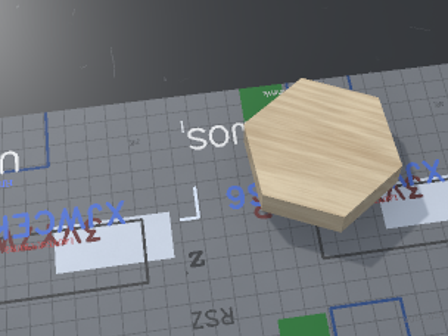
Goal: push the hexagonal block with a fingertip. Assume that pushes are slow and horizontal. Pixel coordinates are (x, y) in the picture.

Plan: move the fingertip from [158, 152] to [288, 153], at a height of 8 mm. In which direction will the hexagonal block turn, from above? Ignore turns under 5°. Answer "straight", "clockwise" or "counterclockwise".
straight
